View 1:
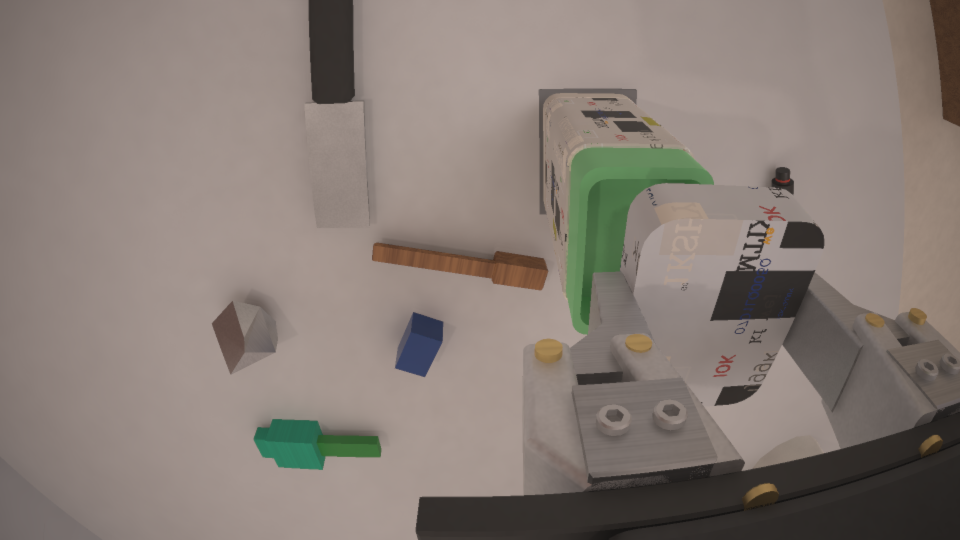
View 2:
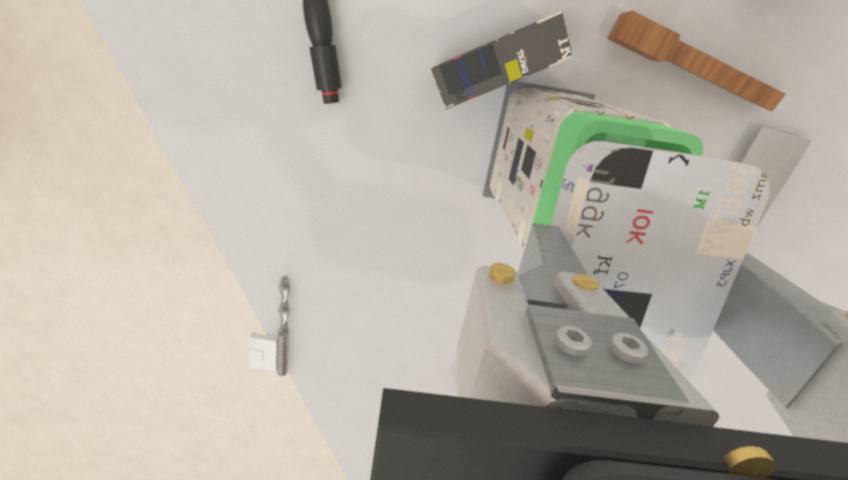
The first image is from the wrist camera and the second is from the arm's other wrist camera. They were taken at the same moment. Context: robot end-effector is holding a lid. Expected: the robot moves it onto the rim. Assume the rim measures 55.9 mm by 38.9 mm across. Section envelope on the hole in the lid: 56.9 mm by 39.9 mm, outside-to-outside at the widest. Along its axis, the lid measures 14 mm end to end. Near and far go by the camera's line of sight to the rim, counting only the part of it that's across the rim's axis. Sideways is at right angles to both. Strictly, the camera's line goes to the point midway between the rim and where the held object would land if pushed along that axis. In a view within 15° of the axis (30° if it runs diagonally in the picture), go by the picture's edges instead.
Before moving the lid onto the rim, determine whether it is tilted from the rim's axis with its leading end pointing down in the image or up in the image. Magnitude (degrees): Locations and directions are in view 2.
down, 7 deg

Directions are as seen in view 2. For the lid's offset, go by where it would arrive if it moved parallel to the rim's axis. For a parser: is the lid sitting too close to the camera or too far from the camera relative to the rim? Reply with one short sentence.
It is too close to the camera.

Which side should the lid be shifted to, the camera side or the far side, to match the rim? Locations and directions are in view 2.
The far side, 4.5 mm.
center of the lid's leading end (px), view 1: (697, 290)
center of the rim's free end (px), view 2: (615, 214)
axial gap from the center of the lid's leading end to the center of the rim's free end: 24.2 mm
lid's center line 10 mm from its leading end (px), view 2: (639, 273)
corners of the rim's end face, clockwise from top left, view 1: (580, 167), (716, 168), (685, 330), (571, 335)

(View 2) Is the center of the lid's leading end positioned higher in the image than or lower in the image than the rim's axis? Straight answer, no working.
lower

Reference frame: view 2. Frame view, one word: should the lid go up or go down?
up
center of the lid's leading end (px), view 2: (619, 259)
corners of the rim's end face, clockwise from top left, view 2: (584, 117), (709, 136), (640, 294), (534, 281)
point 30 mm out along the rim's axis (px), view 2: (666, 257)
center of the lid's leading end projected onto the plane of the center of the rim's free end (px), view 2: (586, 224)
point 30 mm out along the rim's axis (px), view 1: (670, 321)

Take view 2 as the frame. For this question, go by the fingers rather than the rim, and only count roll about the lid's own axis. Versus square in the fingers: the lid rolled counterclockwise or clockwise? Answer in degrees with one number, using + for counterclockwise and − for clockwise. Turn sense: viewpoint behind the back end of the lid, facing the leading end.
0
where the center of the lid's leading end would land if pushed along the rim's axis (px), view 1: (669, 243)
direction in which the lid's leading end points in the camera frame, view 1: [0.07, -0.62, 0.78]
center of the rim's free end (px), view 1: (641, 258)

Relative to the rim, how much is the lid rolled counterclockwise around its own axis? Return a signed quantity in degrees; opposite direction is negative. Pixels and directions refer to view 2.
0
